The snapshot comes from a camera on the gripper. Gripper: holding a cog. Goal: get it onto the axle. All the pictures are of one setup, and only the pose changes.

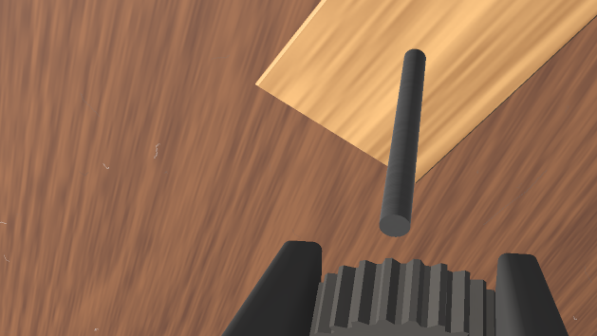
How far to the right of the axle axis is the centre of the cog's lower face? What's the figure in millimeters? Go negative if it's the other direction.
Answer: +3.3
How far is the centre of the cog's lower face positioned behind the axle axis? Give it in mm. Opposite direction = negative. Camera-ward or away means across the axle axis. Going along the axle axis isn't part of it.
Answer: -1.4
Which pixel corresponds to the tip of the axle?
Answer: (394, 226)
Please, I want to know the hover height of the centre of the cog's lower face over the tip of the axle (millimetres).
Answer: 15.7 mm

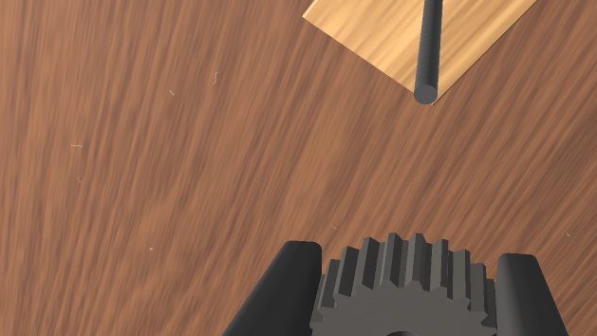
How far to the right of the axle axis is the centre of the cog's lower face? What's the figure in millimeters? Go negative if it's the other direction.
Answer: 0.0
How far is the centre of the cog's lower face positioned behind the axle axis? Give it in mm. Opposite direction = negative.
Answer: 0.0
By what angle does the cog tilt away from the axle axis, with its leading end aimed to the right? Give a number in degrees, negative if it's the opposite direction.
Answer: 0.0
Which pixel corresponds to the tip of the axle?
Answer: (425, 94)
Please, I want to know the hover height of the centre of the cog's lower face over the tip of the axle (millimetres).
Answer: 56.3 mm

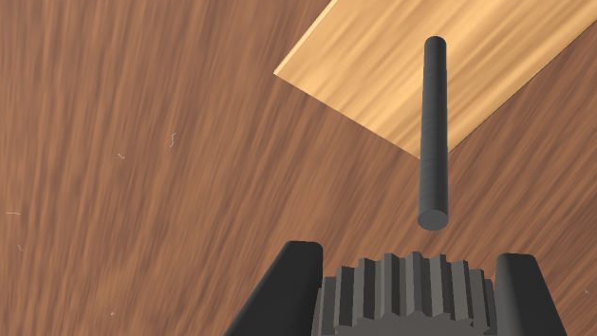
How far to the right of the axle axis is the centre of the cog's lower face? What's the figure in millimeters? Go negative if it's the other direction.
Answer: -4.2
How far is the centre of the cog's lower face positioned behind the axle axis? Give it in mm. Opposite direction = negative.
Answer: -1.7
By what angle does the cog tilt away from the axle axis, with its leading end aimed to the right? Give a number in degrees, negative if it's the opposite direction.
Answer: -3.9
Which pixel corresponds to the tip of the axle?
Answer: (433, 220)
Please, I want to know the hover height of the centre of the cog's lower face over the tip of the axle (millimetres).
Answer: 16.8 mm

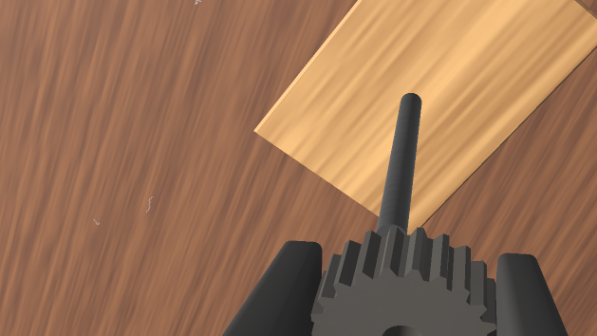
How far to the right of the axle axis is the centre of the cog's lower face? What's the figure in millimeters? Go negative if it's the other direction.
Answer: +4.1
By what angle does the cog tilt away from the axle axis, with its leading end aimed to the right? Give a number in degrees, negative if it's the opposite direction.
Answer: +1.6
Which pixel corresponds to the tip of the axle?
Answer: (390, 237)
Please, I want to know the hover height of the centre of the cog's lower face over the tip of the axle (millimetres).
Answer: 14.2 mm

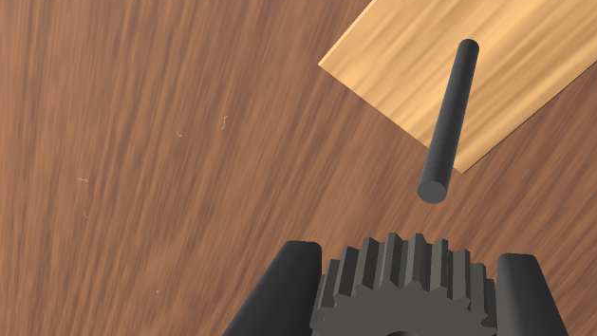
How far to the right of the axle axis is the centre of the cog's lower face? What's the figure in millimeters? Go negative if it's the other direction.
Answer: +0.4
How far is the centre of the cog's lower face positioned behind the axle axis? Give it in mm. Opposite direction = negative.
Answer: +1.3
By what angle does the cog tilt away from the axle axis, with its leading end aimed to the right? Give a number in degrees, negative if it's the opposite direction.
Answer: -7.6
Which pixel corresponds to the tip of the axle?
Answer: (431, 192)
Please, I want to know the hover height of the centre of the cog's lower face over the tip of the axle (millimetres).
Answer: 22.6 mm

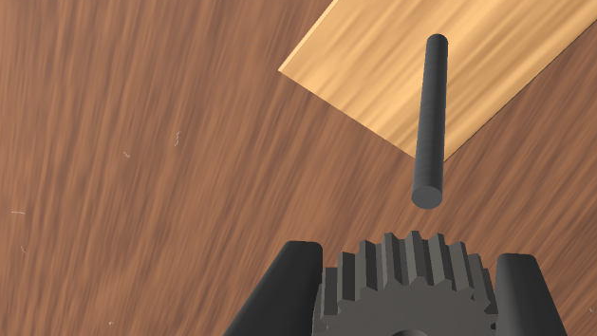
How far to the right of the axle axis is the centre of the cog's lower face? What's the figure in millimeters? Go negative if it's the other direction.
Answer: -2.5
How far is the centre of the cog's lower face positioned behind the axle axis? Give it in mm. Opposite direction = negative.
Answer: +3.4
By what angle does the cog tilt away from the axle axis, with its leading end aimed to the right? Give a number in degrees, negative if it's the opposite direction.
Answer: -8.6
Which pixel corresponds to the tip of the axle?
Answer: (426, 197)
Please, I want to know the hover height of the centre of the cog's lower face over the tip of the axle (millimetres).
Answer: 18.6 mm

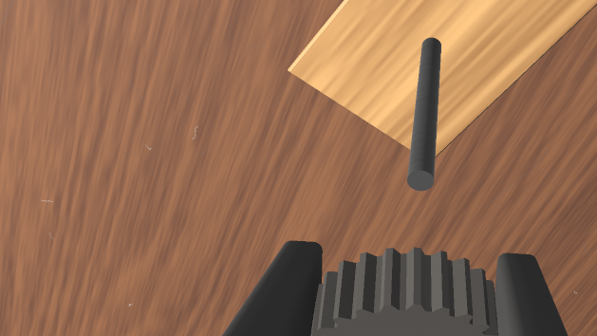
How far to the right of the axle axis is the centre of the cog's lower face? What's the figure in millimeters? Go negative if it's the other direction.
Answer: -0.7
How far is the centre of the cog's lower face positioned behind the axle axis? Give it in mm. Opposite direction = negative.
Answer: -6.4
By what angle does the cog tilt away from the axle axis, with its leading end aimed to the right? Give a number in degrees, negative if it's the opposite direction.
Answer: -3.9
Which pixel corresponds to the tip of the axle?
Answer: (420, 180)
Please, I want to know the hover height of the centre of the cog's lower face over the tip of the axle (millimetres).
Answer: 33.9 mm

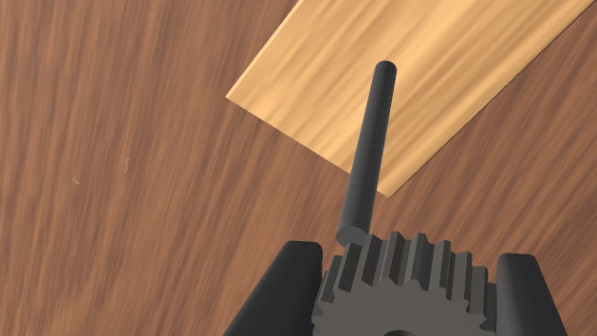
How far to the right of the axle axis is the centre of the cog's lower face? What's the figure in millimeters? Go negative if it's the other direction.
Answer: +10.7
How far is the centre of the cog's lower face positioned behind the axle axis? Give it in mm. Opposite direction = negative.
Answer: -1.7
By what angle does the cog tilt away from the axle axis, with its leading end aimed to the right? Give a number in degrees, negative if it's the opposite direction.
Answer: +3.8
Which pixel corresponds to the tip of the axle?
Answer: (352, 237)
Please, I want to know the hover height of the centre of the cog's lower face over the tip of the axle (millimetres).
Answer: 12.0 mm
